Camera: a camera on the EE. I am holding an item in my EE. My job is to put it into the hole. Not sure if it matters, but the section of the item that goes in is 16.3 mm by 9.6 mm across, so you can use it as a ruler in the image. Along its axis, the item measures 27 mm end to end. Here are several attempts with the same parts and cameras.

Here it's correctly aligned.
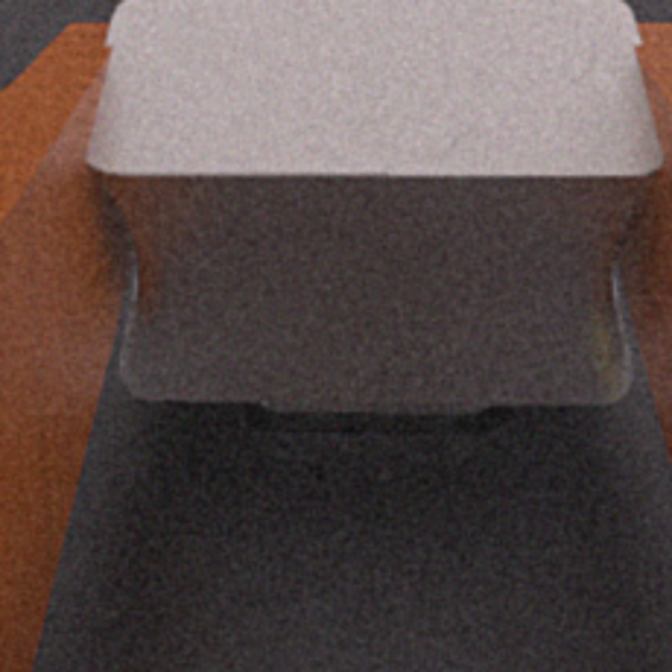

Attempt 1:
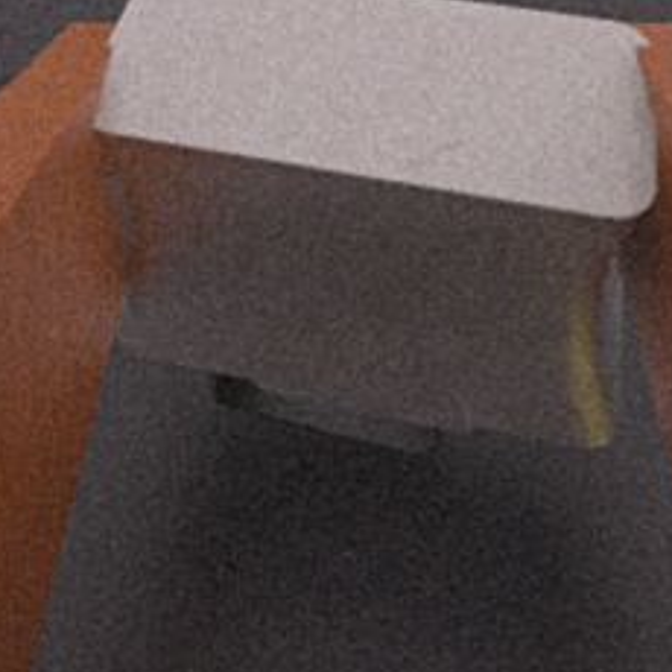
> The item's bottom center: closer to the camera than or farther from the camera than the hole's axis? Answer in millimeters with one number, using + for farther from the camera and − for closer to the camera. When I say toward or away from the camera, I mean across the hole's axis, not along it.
-4.1
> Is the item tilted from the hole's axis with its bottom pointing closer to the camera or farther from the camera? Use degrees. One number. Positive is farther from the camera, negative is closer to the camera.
0
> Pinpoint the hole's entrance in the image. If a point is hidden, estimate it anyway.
[337, 356]

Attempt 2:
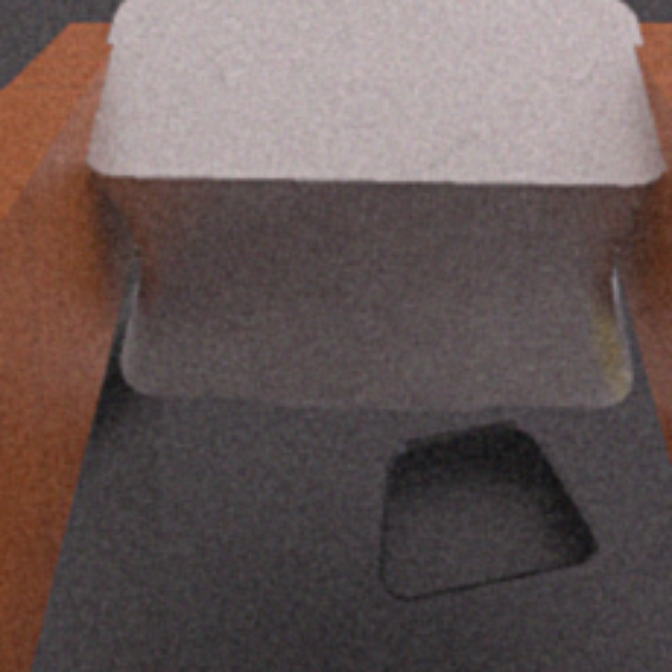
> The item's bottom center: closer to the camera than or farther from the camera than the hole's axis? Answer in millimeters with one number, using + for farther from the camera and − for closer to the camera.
-2.1
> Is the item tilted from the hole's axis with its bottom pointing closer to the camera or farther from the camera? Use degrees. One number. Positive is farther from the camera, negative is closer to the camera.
-2
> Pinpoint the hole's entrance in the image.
[477, 502]
